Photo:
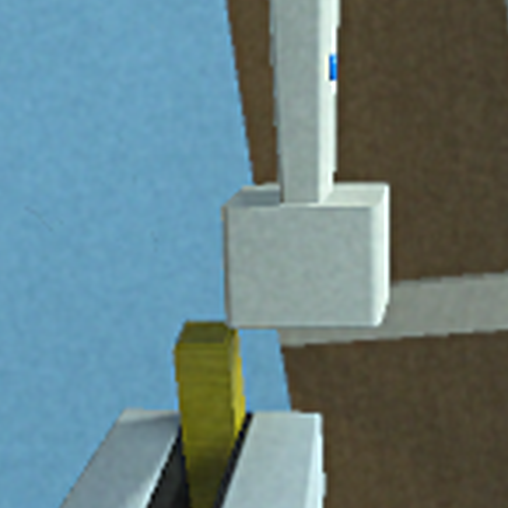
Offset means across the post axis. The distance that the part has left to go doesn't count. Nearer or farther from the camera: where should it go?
farther
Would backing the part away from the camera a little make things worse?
No
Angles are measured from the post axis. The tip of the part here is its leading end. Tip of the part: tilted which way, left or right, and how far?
2° to the left
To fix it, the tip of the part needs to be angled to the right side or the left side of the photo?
It needs to be angled to the right side.
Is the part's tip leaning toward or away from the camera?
It's leaning toward the camera.
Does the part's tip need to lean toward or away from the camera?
It needs to lean away from the camera.
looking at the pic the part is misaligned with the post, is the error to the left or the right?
to the right
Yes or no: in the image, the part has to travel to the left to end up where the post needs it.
Yes
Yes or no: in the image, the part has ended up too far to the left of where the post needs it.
No
